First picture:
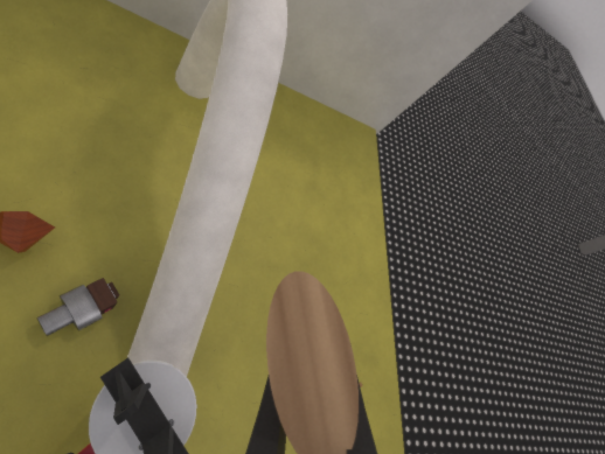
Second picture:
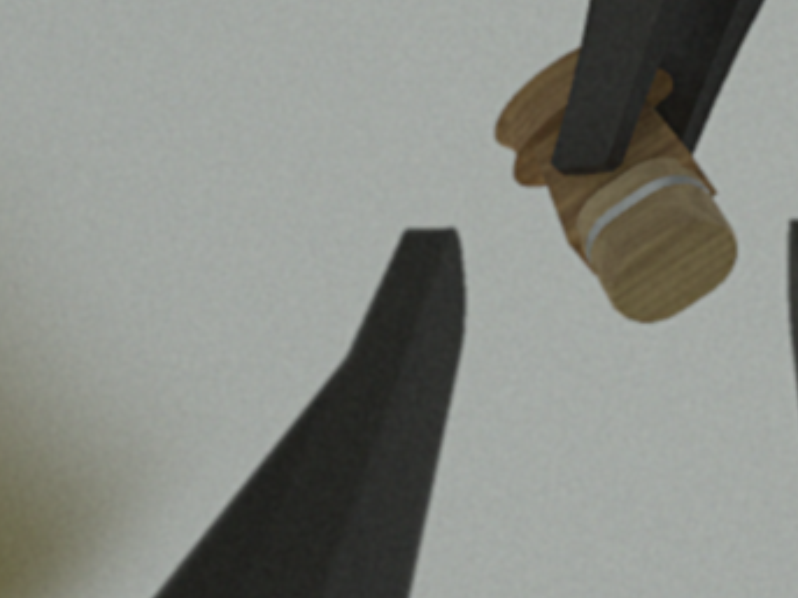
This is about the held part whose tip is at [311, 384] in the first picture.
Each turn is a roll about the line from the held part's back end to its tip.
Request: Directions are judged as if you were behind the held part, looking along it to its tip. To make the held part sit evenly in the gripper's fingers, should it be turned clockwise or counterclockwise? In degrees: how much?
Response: Clockwise, 11 deg

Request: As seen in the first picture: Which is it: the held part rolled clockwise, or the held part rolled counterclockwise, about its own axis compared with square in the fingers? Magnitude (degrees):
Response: Counterclockwise, 11 deg
